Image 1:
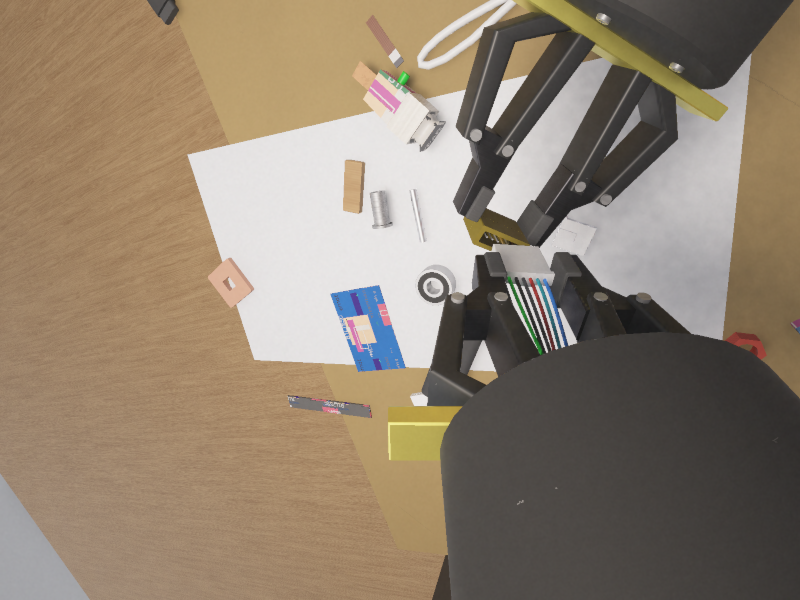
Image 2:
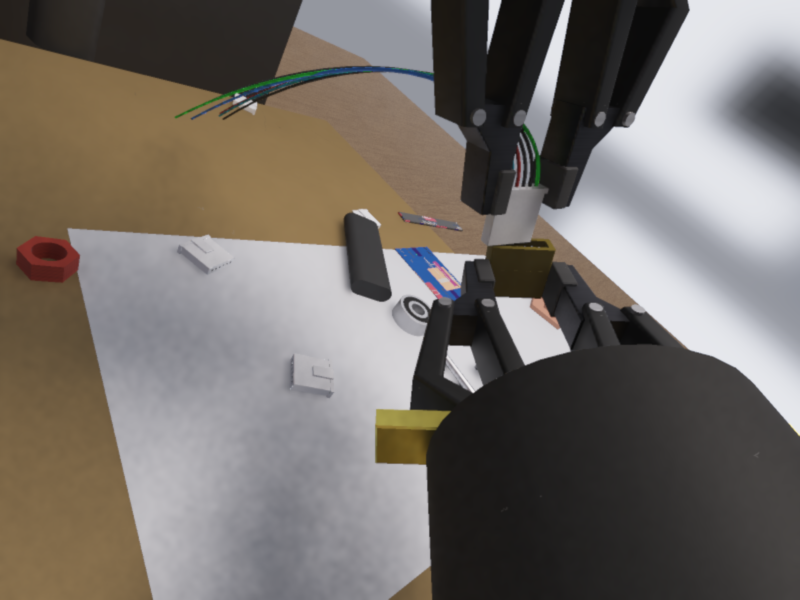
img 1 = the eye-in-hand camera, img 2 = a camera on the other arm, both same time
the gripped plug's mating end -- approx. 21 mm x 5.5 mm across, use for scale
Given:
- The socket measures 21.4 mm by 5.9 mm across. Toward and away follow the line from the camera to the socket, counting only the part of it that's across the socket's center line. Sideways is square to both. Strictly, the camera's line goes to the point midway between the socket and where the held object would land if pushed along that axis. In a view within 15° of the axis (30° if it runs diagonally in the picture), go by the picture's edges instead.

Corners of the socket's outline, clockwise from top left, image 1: [485, 230], [524, 247], [517, 257], [478, 241]
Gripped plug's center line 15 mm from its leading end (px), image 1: [522, 268]
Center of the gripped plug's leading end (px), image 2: [505, 241]
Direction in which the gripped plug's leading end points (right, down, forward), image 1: [0.00, -0.62, 0.79]
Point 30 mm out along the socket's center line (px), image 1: [520, 282]

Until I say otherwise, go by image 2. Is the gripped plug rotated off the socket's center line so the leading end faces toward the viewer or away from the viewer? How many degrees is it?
2 degrees toward

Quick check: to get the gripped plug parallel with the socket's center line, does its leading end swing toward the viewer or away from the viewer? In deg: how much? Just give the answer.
2 degrees away

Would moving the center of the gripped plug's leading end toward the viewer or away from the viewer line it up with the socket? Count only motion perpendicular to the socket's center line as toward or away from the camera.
Away

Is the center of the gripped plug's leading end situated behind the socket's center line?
No
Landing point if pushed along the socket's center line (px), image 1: [514, 249]
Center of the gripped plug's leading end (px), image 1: [514, 250]
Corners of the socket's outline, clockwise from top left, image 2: [494, 238], [545, 241], [549, 247], [497, 245]
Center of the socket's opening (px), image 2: [521, 243]

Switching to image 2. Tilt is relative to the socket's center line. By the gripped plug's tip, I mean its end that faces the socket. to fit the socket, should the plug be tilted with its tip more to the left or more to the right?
right
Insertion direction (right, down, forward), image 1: [-0.06, -0.61, 0.79]
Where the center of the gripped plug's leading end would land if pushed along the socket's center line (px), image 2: [505, 242]
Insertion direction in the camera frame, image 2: [-0.04, 0.81, 0.58]

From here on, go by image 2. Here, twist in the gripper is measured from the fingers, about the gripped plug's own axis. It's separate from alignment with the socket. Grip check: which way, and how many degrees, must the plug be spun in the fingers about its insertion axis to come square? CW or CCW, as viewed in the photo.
CCW 4°

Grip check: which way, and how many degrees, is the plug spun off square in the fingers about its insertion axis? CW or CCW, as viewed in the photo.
CW 4°
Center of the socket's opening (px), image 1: [501, 244]
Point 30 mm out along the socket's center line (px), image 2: [539, 170]
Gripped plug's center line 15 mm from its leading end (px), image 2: [514, 206]

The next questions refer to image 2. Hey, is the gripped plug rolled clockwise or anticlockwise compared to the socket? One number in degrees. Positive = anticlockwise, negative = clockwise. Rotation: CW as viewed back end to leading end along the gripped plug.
21

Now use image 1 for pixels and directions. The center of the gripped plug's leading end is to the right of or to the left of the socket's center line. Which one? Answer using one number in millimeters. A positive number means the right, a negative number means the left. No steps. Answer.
4.0
